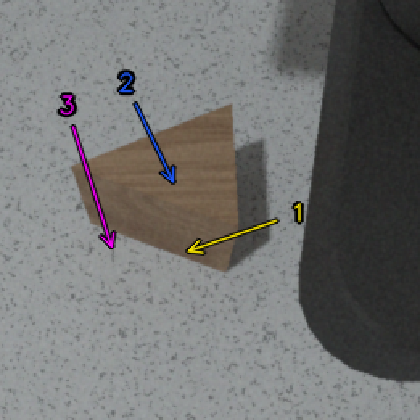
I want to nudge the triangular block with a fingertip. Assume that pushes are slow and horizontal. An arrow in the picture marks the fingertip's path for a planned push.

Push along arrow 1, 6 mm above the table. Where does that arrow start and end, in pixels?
From [276, 220] to [189, 250]

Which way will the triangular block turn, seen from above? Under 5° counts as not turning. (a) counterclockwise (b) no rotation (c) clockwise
c
